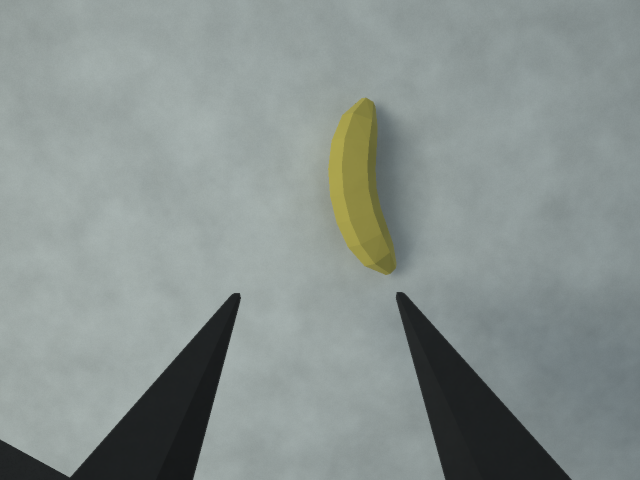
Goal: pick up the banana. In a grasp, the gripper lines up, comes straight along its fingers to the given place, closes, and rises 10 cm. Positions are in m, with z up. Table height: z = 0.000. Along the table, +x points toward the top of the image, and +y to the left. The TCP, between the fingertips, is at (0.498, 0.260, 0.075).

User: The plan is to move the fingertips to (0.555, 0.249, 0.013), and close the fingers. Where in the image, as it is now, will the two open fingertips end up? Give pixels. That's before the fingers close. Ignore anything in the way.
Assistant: (277, 191) and (389, 191)

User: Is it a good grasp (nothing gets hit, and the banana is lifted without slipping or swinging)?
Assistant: Yes.

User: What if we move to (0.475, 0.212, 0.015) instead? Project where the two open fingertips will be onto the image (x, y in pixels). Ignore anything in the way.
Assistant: (327, 299) and (436, 299)

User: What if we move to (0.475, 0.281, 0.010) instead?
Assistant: (235, 297) and (342, 297)

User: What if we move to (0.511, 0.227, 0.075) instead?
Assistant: (303, 270) and (460, 269)

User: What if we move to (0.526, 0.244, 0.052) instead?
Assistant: (275, 236) and (413, 236)

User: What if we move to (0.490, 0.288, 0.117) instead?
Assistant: (131, 351) and (349, 350)

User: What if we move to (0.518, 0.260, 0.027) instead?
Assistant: (258, 245) and (377, 245)

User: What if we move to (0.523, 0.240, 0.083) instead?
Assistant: (274, 250) and (442, 249)

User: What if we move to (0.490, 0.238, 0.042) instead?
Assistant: (289, 291) and (415, 291)
